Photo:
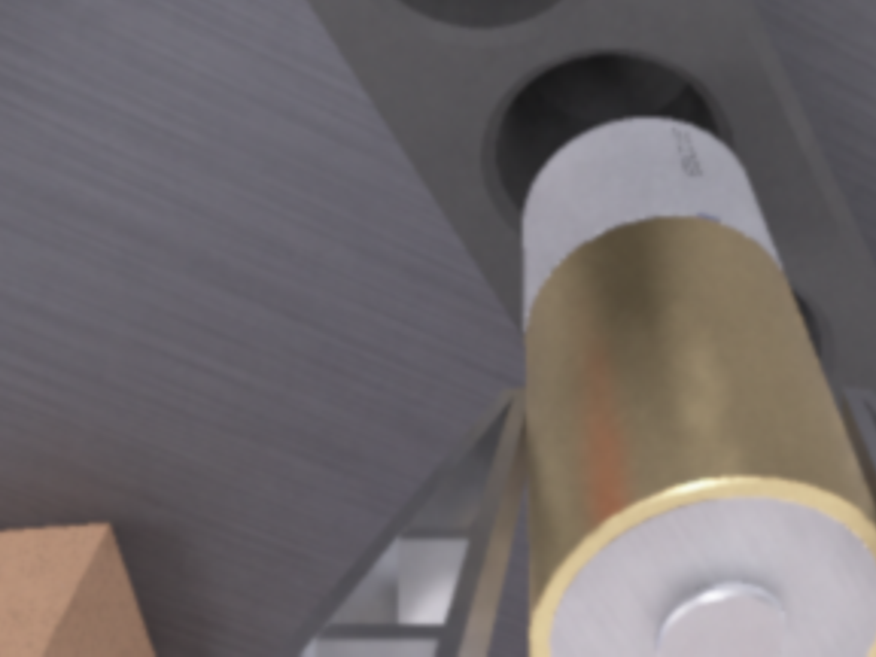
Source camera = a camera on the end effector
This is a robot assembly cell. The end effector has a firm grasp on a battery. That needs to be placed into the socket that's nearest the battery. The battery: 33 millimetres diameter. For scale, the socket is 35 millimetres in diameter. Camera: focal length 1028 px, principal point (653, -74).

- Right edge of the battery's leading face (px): (752, 210)
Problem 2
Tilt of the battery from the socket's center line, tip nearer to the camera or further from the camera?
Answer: Further
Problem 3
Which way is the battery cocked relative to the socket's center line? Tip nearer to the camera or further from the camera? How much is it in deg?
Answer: 2° further
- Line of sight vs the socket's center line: 33°
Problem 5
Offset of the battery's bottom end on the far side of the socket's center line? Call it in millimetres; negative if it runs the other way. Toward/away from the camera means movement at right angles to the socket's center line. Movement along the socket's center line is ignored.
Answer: 1.8
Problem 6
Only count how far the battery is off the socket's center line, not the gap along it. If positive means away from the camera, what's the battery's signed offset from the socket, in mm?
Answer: +1.8 mm
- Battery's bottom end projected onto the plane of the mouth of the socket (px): (637, 171)
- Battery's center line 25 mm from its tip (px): (663, 341)
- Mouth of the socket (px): (608, 161)
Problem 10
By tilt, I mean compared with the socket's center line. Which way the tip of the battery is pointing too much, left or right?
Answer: It points too much to the left.
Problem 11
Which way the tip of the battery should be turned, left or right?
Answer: It should be turned to the right.
